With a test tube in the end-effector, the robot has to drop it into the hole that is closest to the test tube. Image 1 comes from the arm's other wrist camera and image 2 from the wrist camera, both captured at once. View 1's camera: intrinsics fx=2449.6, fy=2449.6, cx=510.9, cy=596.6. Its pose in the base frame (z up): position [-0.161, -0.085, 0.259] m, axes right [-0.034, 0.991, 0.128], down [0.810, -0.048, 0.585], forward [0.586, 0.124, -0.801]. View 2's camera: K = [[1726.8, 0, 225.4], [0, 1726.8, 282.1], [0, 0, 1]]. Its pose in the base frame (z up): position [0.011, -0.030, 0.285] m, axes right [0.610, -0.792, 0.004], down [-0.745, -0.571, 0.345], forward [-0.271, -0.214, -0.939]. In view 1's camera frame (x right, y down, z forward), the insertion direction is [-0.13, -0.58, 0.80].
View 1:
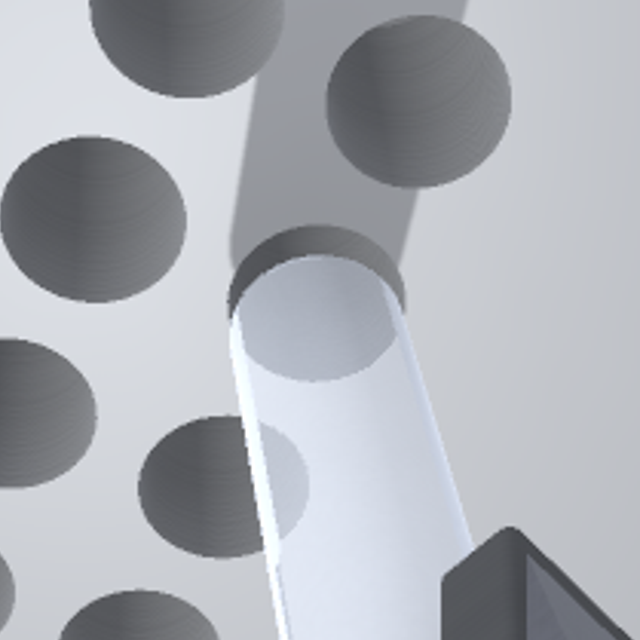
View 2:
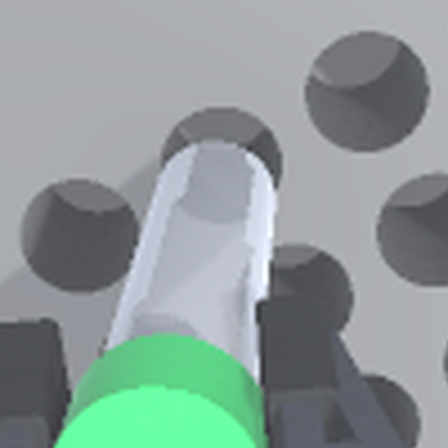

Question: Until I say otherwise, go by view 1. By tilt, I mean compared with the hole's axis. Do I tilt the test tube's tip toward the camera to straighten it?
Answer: Yes.
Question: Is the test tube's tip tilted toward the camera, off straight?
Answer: No.
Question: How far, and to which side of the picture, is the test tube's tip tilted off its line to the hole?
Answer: 3° to the left
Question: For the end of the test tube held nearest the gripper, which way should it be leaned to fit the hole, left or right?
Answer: left
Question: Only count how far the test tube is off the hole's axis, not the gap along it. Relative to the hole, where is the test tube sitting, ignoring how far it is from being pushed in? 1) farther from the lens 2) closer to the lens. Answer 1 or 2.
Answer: 2
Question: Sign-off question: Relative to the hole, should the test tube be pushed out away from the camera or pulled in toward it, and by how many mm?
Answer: Out away from the camera, 2.1 mm
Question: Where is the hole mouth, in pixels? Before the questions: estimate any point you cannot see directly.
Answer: (317, 305)
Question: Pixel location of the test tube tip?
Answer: (316, 330)
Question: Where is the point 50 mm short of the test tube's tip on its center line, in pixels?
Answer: (386, 627)
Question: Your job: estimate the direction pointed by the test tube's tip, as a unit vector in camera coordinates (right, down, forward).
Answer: [-0.17, -0.55, 0.82]
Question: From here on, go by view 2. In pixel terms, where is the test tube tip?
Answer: (216, 196)
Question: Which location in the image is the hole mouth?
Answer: (221, 166)
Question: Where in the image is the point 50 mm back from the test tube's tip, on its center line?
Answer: (188, 332)
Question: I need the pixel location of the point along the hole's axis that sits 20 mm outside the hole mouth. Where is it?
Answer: (221, 208)
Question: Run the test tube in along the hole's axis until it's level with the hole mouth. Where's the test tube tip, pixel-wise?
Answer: (216, 179)
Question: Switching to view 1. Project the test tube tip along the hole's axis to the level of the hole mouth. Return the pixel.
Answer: (310, 287)
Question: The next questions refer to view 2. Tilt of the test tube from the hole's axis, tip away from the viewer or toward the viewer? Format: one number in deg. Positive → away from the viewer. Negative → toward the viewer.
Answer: 0
